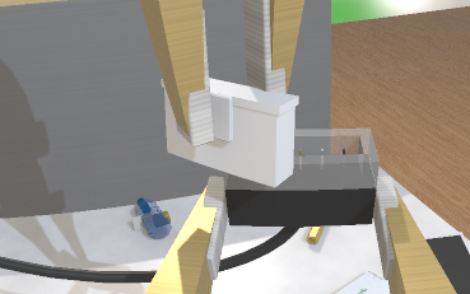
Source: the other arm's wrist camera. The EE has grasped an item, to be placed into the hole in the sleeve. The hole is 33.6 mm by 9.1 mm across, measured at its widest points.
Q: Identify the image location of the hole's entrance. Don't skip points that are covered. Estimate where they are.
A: [300, 145]
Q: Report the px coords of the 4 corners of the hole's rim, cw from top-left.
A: [240, 136], [359, 135], [363, 154], [237, 155]
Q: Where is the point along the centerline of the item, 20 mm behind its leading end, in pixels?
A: [226, 89]
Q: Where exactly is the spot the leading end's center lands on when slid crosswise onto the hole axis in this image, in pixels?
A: [300, 139]
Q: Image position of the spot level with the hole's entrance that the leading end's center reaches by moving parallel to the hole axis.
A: [227, 170]
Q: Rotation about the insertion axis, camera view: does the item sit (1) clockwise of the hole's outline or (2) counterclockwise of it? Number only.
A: 1
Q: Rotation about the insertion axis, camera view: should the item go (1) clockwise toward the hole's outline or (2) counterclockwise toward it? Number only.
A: 2
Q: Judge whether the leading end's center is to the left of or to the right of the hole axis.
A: Left
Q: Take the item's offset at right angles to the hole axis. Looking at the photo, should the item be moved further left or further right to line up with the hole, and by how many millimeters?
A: Further right, 19.4 mm
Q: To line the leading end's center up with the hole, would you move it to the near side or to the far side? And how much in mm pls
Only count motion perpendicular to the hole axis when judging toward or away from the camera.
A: Far side, 9.7 mm
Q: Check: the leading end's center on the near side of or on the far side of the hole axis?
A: Near side
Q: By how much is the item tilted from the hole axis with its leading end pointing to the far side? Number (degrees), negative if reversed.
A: -12
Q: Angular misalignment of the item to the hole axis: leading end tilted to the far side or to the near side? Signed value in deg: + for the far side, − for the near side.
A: -12
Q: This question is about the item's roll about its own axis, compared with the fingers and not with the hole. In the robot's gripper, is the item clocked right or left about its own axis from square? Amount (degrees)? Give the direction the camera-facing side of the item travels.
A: Right, 26 degrees
